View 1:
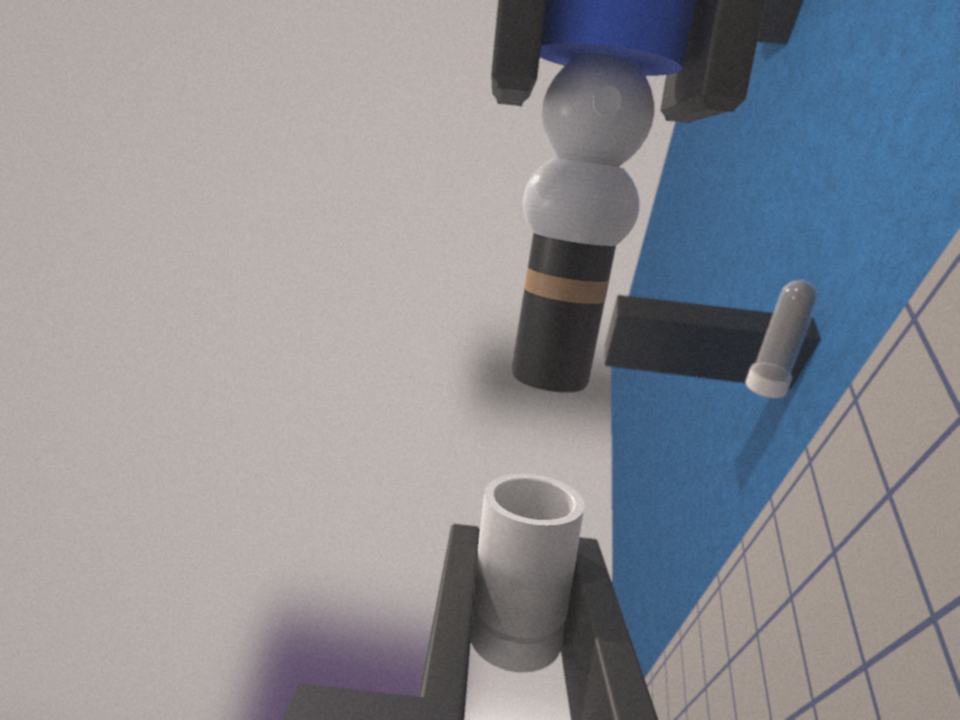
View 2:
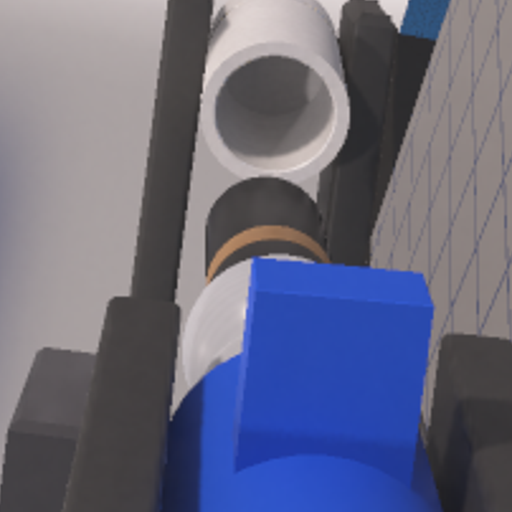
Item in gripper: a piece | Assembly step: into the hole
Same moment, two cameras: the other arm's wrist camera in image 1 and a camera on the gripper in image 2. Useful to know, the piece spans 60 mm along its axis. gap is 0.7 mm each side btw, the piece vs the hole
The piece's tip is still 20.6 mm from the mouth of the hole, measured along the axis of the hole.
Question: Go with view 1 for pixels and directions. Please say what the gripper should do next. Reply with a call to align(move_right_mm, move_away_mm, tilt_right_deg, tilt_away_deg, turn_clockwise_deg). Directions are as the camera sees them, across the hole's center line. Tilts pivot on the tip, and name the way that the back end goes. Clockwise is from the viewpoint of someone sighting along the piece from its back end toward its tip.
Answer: align(0.2, 4.4, -2, 0, 0)
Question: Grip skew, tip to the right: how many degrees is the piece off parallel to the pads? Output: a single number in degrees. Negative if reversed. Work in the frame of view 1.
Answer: -2
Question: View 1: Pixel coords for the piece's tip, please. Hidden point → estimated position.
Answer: [549, 379]
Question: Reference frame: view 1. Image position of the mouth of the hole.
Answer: [534, 497]
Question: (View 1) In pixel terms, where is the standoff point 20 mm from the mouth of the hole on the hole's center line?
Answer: [551, 374]
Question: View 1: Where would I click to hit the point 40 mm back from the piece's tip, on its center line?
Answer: [606, 61]
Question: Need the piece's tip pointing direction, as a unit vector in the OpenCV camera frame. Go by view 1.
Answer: [-0.14, 0.95, 0.29]
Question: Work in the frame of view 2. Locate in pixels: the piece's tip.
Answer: [264, 230]
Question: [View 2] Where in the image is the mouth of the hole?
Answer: [274, 114]
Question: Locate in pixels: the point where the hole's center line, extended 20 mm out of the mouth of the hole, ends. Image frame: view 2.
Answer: [277, 183]
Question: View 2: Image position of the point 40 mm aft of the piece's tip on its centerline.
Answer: [292, 469]
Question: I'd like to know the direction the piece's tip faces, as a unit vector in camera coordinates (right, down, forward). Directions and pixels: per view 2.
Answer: [-0.02, -0.16, 0.99]
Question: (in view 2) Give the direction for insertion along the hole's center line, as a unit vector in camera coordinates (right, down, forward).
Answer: [0.02, -0.15, 0.99]
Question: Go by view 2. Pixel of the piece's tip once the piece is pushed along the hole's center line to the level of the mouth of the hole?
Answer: [263, 153]
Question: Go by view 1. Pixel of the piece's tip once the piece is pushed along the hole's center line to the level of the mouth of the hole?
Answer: [531, 512]
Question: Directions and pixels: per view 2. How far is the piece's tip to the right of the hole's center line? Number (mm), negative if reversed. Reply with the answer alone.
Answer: -1
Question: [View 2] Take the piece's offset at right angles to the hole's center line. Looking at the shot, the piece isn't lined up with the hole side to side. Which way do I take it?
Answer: Right
